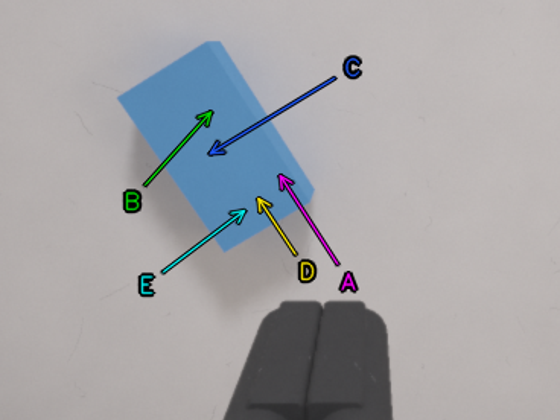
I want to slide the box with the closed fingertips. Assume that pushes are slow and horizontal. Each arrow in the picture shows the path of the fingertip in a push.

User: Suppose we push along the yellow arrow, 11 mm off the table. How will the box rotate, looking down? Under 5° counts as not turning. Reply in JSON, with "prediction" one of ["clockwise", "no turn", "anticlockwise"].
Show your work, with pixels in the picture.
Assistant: The push goes from [295, 254] to [258, 198].
In the picture, it goes mostly up.
The center of mass is at [222, 146].
The push's line passes through the center of mass.
Pushing up, through the center of mass, slides it with almost no turn.
Answer: {"prediction": "no turn"}
